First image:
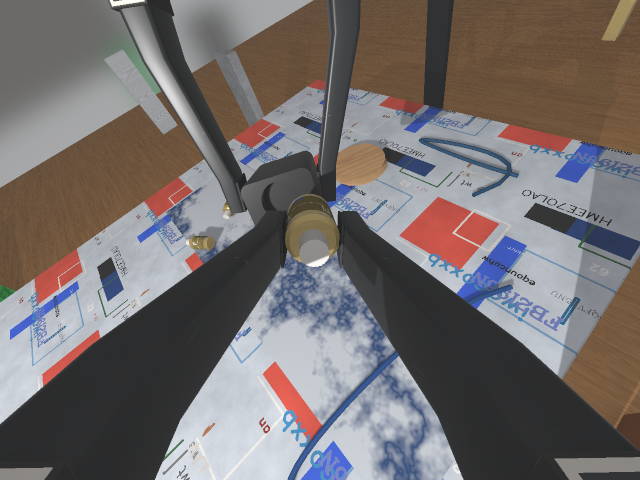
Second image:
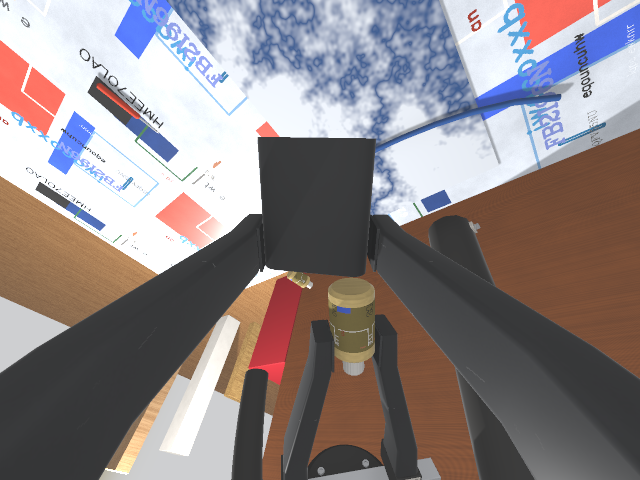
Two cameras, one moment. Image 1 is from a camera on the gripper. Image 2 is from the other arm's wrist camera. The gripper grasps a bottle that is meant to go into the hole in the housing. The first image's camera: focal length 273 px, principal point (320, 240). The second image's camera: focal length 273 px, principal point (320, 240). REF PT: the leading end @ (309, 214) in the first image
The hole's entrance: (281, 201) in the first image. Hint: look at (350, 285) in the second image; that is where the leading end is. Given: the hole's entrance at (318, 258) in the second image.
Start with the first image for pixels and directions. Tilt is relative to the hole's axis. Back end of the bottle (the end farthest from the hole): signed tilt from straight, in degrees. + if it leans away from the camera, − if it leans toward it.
-5°
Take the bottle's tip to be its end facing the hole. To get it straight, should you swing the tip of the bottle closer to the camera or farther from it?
closer
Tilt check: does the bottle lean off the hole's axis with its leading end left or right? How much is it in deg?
3 degrees left
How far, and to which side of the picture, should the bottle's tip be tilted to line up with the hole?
3° to the right
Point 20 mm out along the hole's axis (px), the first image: (277, 213)
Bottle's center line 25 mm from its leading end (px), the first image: (311, 229)
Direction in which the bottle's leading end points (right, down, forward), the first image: [-0.07, -0.39, 0.92]
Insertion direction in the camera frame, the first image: [-0.01, -0.47, 0.88]
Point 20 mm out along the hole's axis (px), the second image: (318, 293)
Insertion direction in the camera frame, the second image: [0.01, -0.94, -0.35]
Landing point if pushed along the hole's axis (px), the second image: (352, 255)
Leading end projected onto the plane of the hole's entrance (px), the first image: (310, 203)
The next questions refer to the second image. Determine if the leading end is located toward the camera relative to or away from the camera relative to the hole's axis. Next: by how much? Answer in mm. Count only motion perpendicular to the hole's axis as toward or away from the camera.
5.3 mm away
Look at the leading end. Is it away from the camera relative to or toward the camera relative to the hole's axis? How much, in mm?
5.3 mm away
